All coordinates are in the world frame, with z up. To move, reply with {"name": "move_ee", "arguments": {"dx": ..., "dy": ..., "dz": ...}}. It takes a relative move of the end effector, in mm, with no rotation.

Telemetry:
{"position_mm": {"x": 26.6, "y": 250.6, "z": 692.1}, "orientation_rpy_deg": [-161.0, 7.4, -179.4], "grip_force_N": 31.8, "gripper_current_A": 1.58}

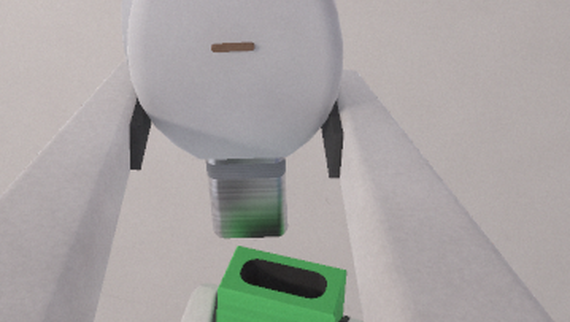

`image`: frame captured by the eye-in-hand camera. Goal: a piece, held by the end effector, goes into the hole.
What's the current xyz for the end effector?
{"x": 26.6, "y": 250.6, "z": 692.1}
